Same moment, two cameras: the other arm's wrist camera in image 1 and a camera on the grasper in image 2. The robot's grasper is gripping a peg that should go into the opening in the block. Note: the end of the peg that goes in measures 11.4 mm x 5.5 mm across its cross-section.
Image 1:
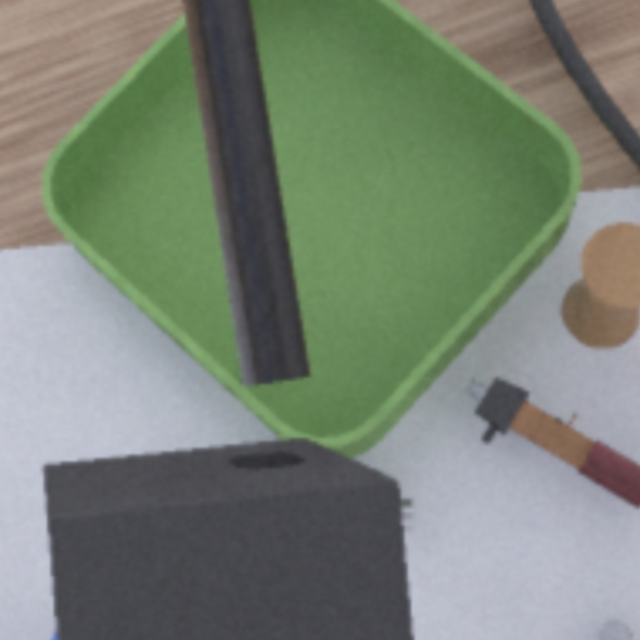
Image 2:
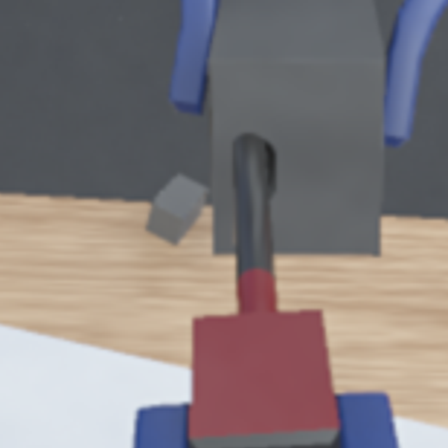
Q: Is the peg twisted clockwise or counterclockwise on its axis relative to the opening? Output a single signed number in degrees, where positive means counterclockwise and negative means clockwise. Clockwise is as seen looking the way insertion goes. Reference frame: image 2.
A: +2.1
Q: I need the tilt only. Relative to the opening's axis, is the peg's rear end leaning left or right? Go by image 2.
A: Right
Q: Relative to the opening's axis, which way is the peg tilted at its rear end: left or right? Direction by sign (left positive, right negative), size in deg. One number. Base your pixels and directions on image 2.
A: -3.8
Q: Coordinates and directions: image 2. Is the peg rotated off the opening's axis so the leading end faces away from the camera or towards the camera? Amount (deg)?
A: Towards, 2.4°
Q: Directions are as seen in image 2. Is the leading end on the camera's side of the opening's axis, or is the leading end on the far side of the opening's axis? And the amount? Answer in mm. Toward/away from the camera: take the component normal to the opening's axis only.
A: Camera's side, 5 mm
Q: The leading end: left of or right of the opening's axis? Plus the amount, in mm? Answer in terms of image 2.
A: Left, 1 mm
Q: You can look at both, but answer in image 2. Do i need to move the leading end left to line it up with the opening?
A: No
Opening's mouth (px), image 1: (265, 460)
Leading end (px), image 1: (276, 380)
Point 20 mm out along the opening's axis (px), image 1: (247, 263)
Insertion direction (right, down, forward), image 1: [0.09, 1.00, -0.04]
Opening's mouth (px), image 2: (256, 171)
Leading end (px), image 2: (249, 162)
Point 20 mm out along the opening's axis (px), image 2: (252, 225)
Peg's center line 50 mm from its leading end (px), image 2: (259, 345)
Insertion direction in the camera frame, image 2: [0.02, -0.32, 0.95]
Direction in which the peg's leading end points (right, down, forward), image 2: [-0.04, -0.36, 0.93]
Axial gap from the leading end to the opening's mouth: 8 mm
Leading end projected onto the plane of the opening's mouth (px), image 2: (251, 142)
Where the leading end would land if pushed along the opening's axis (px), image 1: (283, 465)
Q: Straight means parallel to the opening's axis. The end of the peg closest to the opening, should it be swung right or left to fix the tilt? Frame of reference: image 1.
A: It should be swung left.
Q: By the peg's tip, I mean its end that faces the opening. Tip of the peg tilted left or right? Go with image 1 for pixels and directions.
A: Right
